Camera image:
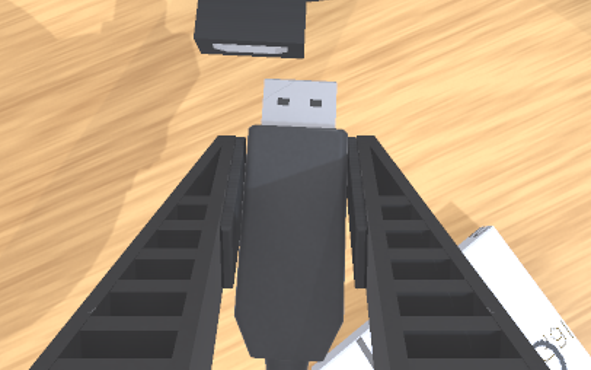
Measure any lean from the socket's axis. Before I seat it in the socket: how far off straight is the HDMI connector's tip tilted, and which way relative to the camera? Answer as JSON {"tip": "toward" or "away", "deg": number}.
{"tip": "toward", "deg": 2}

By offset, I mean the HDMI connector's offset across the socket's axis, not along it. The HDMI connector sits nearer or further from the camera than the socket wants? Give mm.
Nearer, 3 mm.

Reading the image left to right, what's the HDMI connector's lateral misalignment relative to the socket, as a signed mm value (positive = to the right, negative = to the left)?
+10 mm

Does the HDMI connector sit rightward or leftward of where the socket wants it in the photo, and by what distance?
Rightward, 10 mm

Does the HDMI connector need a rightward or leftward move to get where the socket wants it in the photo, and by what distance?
Leftward, 10 mm
